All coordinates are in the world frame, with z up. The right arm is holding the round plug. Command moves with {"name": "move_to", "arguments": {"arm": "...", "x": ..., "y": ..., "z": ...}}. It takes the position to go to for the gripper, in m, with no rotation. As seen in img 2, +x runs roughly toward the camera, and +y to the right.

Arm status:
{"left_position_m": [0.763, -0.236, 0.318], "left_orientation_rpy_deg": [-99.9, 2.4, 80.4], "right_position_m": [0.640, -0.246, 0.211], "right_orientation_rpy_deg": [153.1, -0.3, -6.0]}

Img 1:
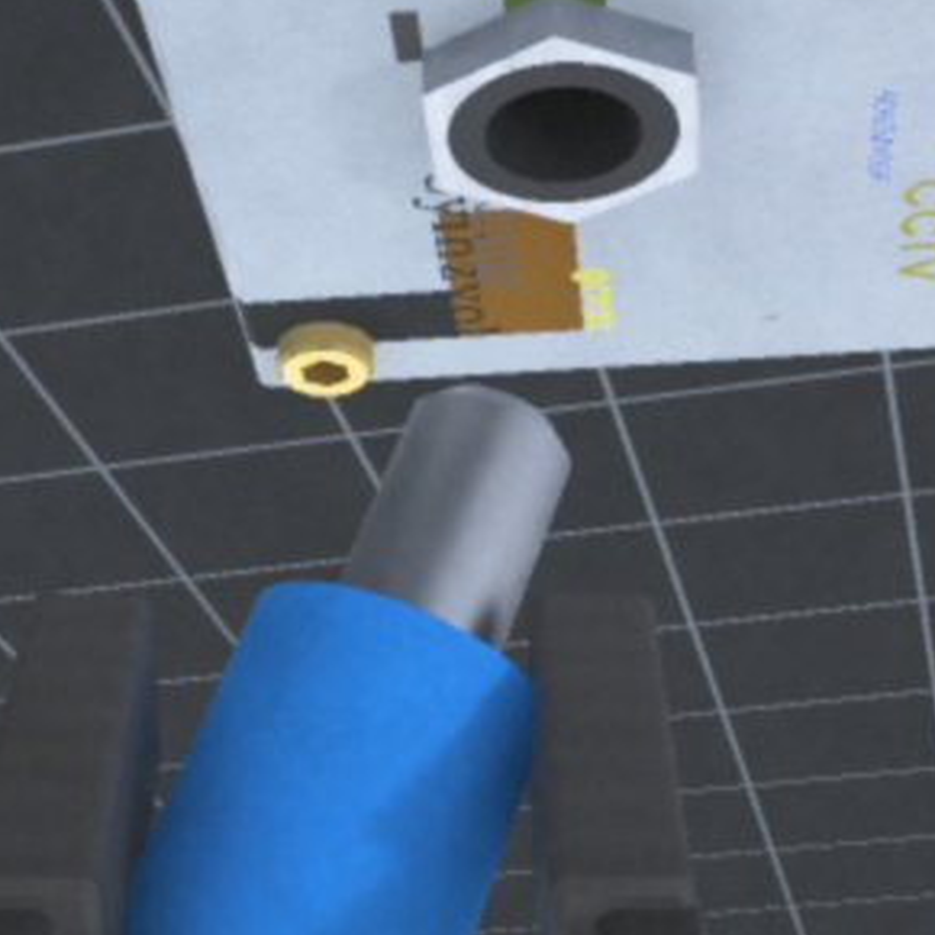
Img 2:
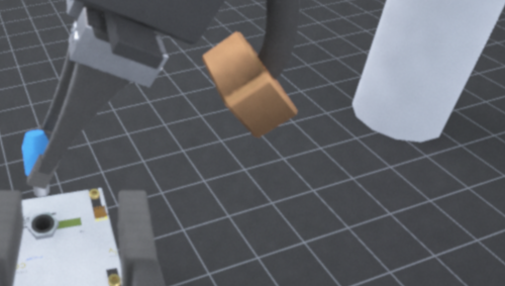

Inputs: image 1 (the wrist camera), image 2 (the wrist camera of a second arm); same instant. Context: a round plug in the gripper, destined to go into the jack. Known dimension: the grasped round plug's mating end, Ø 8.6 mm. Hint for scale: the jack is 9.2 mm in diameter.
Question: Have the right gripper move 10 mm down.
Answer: {"name": "move_to", "arguments": {"arm": "right", "x": 0.640, "y": -0.246, "z": 0.201}}
